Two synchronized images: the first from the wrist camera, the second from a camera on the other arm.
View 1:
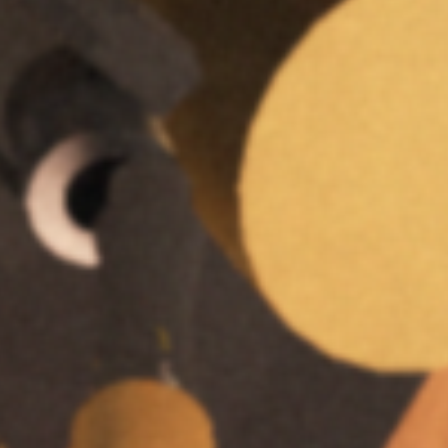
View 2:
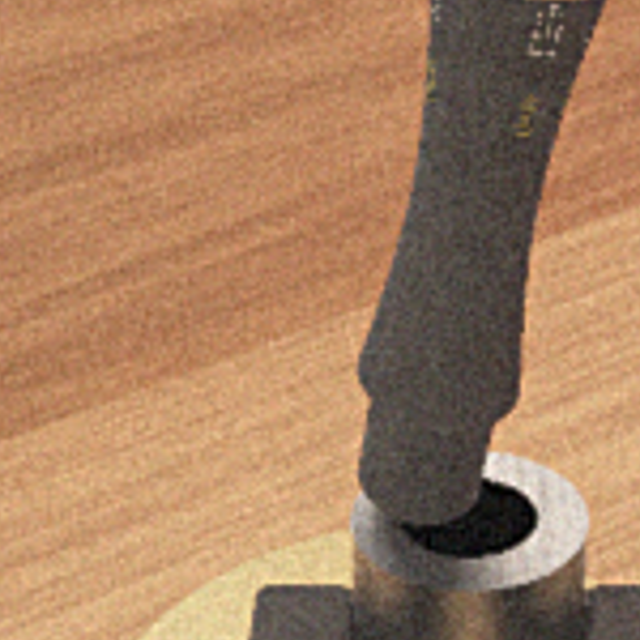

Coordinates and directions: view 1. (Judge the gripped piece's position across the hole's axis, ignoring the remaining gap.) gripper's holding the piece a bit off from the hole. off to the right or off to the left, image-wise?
to the right
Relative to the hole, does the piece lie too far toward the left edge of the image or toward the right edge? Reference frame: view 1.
It lies too far toward the right edge.
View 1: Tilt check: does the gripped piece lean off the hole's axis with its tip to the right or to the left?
right
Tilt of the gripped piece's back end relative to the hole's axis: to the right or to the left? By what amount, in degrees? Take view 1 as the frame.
left, 12.2°
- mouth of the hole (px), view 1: x=107, y=196
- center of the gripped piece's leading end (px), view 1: x=150, y=191
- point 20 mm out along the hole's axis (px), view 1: x=141, y=288
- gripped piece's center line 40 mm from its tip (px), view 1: x=143, y=404
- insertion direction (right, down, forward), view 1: [-0.19, -0.45, 0.87]
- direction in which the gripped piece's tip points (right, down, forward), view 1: [0.03, -0.47, 0.88]
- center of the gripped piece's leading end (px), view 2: x=417, y=482
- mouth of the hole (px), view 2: x=469, y=516
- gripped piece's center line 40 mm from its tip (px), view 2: x=510, y=22
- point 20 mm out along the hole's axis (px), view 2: x=469, y=278
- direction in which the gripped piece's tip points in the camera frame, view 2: [-0.17, 0.86, 0.48]
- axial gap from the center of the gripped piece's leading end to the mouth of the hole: 1.1 mm
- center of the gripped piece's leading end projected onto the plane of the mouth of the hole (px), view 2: x=418, y=494
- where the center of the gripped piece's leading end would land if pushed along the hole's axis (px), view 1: x=148, y=186
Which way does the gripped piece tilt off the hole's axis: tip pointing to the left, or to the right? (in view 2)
left
